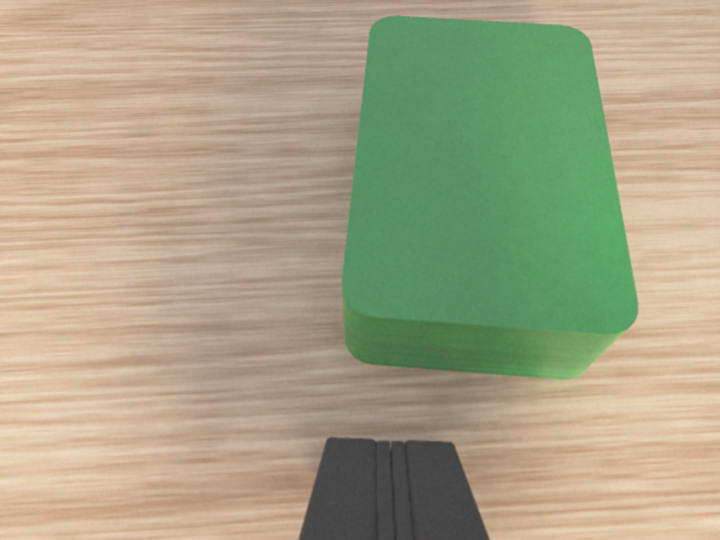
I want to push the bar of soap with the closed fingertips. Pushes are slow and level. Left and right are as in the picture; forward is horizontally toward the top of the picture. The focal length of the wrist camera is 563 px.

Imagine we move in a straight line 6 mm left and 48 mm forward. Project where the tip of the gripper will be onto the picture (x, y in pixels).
[354, 252]

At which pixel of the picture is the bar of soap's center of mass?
[473, 182]

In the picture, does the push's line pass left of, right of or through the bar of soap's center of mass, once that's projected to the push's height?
Left of it

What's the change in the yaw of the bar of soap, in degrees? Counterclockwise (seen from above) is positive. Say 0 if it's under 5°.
-16

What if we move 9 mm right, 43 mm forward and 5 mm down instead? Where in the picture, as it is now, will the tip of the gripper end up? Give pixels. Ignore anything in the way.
[420, 283]
